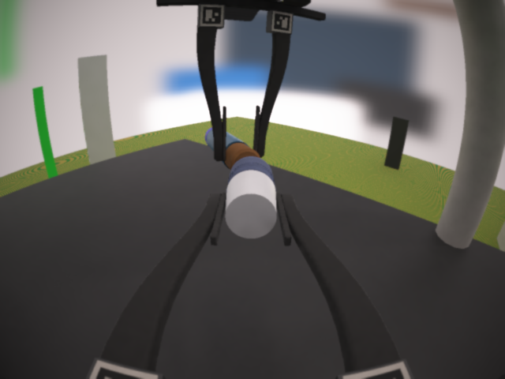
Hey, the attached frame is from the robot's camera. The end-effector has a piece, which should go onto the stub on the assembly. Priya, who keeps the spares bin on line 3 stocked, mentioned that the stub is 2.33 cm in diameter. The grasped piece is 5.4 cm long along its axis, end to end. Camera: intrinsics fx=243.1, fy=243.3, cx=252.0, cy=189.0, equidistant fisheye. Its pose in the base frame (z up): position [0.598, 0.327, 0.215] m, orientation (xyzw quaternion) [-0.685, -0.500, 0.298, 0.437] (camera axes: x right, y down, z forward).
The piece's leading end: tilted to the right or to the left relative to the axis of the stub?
right

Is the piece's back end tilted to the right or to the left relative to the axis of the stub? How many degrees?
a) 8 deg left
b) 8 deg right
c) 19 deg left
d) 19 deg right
c

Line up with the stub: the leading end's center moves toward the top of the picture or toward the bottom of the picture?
up

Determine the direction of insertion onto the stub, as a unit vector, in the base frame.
[-1.00, 0.00, -0.08]

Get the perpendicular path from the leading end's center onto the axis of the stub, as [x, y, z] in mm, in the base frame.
[-0.2, 3.7, 2.4]

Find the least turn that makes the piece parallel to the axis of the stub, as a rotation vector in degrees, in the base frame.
[-1, 0, 19]

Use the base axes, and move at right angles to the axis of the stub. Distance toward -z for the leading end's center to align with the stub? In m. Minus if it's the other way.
-0.0024

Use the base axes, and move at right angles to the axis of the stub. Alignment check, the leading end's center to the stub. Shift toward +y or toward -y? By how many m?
+y, 0.0037 m
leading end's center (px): (251, 176)
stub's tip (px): (246, 164)
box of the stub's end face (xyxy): [234, 151, 259, 177]
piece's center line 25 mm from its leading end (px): (251, 192)
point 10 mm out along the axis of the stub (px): (251, 168)
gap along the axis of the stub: 0.0208 m
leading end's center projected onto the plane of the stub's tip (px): (242, 168)
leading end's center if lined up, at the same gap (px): (256, 172)
